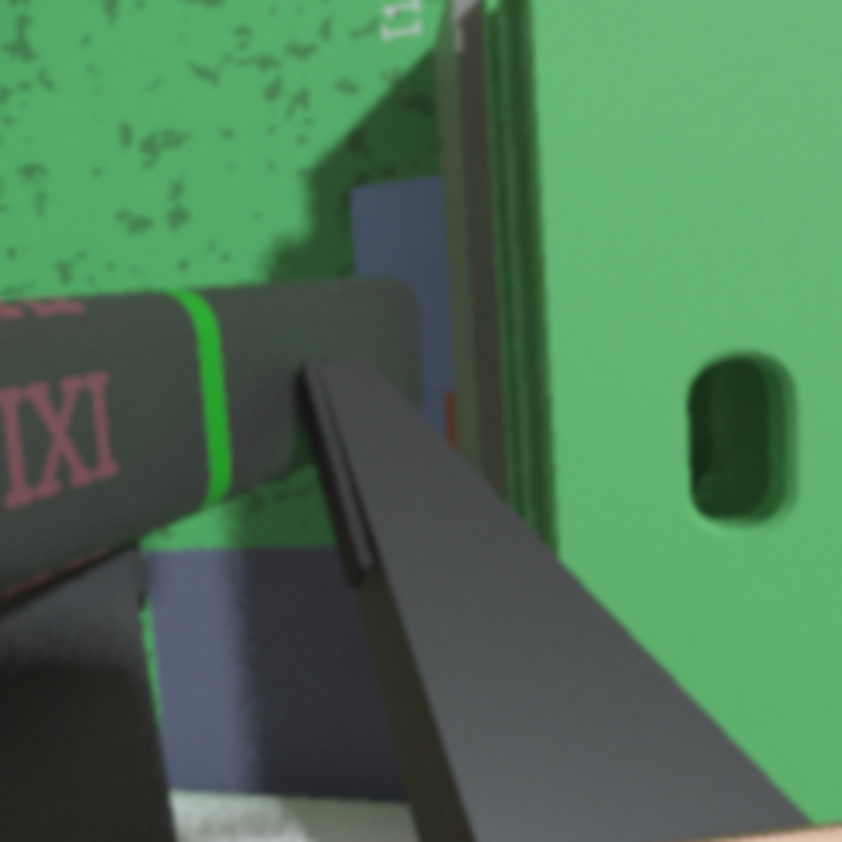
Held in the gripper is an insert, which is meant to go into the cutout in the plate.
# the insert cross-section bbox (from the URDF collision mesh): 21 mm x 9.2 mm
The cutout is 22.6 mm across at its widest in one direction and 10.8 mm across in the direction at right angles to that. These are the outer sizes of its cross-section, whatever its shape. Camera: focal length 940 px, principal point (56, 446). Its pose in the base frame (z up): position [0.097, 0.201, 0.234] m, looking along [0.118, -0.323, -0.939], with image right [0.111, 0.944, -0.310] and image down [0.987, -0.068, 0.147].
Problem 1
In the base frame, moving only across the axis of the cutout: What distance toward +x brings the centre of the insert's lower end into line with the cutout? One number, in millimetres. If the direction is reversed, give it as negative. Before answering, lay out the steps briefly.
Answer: Move to the right ≈ 43.2 mm, along [0.12, 0.99, 0.00]
Move toward the bottom of the picture ≈ 11.2 mm, along [0.99, -0.12, 0.00]
x: 43.2 × 0.12 + 11.2 × 0.99 = 16.3 mm
Answer: 16.3

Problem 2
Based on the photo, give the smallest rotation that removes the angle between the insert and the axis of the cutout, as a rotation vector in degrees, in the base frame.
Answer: [-20, 0, 0]

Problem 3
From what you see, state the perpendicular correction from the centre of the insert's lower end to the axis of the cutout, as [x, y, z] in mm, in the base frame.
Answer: [16.2, 41.5, 0.0]

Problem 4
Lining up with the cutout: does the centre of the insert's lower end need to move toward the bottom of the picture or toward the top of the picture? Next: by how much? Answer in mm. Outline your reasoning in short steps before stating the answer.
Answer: Tip at (387, 352), cutout at (738, 445)
Gap along the axis ≈ 2.9 mm
Pushed straight in, it lands at (386, 351)
Its miss has a component of 83.6 px toward the top of the picture
Scale that way ≈ 7.45 px/mm
Offset = 83.6 / 7.45 = 11.2 mm
Answer: Down, 11.2 mm

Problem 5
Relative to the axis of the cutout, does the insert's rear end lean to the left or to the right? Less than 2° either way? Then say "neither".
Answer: Left

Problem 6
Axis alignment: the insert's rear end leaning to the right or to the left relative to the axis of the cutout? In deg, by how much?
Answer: Left, 20°

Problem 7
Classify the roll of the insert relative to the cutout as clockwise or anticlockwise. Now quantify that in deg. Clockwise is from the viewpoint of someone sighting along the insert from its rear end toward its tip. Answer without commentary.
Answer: 0°

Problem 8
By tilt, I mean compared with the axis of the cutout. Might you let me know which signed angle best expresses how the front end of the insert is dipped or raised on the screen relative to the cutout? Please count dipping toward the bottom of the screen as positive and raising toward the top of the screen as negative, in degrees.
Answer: -2°

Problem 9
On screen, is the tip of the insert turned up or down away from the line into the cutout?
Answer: up

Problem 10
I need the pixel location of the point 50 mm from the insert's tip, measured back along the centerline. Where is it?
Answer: (205, 396)

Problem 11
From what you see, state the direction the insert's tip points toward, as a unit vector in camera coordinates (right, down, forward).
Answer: [0.62, -0.16, 0.77]

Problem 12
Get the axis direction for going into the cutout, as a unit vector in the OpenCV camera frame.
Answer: [0.31, -0.15, 0.94]

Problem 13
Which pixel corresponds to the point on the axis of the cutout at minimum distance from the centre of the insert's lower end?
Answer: (747, 448)
